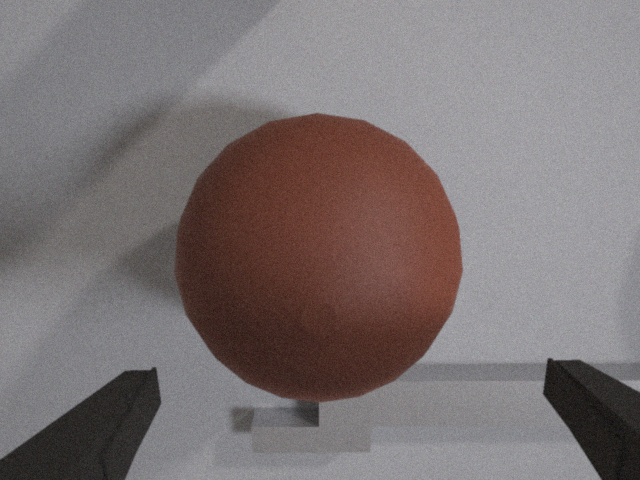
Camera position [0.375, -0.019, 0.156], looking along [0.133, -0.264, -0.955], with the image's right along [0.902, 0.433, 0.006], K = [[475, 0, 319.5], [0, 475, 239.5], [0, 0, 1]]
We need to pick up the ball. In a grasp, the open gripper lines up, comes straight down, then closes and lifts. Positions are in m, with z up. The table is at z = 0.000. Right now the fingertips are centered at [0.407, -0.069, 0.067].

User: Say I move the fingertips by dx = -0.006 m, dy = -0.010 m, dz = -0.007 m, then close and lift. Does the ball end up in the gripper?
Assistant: No.
